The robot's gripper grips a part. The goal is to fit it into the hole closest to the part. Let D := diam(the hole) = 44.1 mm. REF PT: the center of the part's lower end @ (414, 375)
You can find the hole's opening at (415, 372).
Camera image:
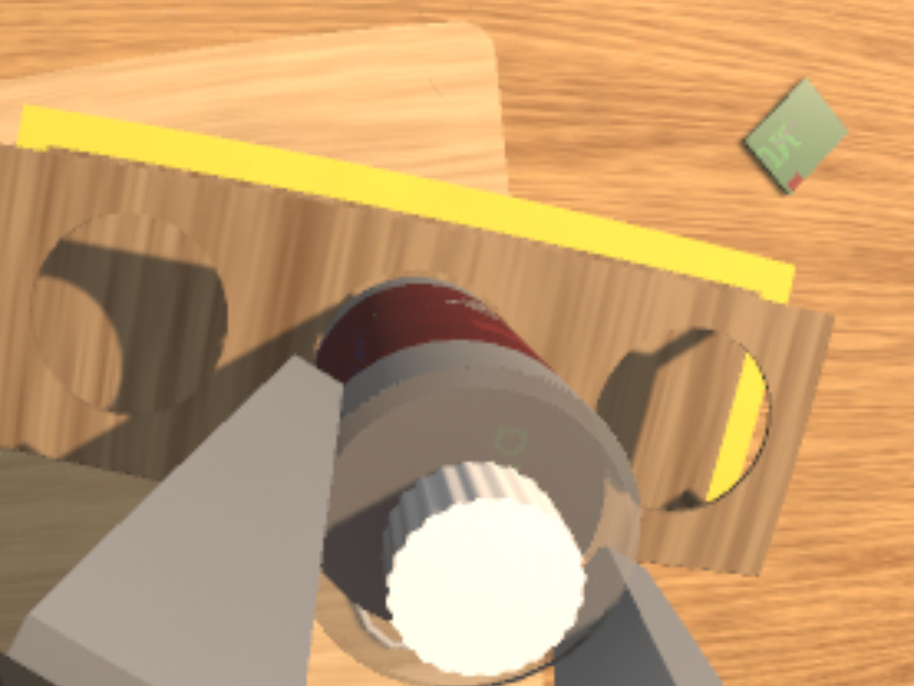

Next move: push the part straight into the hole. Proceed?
Yes. It's lined up and straight, so guide it straight in.
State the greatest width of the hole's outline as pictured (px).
205 px
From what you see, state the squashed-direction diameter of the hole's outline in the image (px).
199 px
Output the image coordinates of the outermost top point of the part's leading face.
(414, 285)
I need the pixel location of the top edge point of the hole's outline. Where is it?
(415, 269)
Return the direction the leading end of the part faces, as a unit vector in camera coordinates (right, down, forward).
[-0.08, -0.19, 0.98]
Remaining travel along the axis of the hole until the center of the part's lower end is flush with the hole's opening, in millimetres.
Hard to tell when looking along the axis: roughly 0 to 4 mm. A side view would help.
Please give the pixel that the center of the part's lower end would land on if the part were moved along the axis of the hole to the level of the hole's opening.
(413, 374)
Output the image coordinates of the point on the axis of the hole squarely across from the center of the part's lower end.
(415, 373)
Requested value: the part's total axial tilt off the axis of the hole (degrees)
0°
